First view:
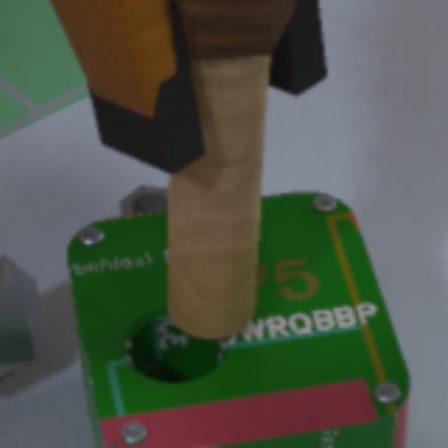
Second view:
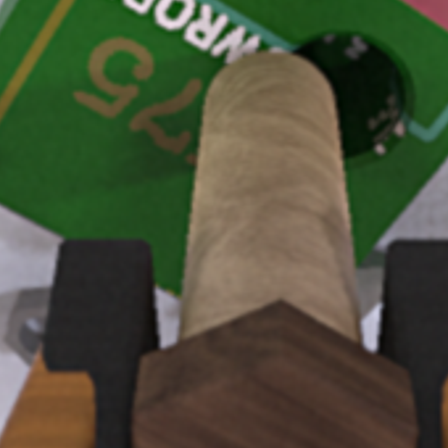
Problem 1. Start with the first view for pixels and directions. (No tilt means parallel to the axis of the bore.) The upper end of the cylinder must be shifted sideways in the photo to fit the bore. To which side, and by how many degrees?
Left, 3°
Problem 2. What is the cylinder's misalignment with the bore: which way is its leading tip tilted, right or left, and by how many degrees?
Left, 3 degrees
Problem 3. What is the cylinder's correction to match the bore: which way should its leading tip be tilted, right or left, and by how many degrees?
Right, 3 degrees
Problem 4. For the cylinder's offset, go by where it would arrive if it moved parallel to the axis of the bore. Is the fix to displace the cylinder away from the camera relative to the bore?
No
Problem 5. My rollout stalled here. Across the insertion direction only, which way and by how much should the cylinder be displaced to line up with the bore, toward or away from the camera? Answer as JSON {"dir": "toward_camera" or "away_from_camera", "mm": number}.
{"dir": "toward_camera", "mm": 5.3}
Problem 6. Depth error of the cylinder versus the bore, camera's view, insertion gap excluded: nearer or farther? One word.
farther
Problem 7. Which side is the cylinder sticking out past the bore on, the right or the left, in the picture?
right
